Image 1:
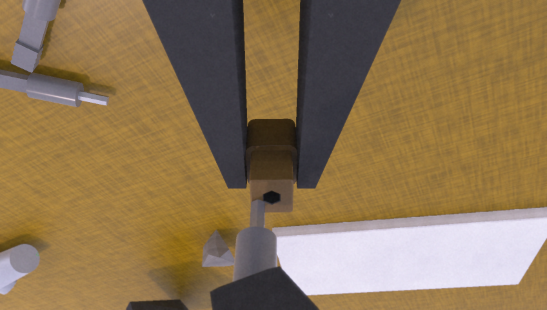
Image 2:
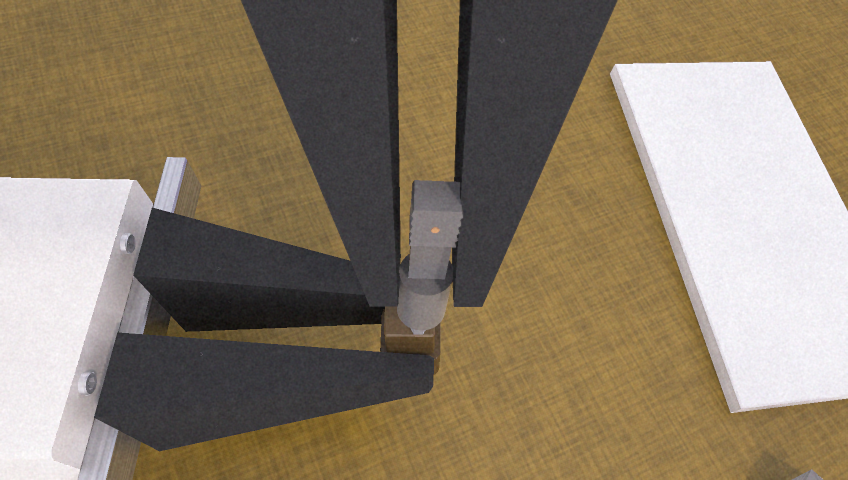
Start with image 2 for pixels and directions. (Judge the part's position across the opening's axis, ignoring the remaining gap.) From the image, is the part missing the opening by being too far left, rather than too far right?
No
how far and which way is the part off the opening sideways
1.8 mm right
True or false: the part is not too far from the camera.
True
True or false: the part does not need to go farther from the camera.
False
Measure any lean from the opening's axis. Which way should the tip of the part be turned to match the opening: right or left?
Right
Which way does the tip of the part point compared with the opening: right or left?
Left
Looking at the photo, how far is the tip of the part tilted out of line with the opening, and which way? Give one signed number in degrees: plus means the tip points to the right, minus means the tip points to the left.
-3°
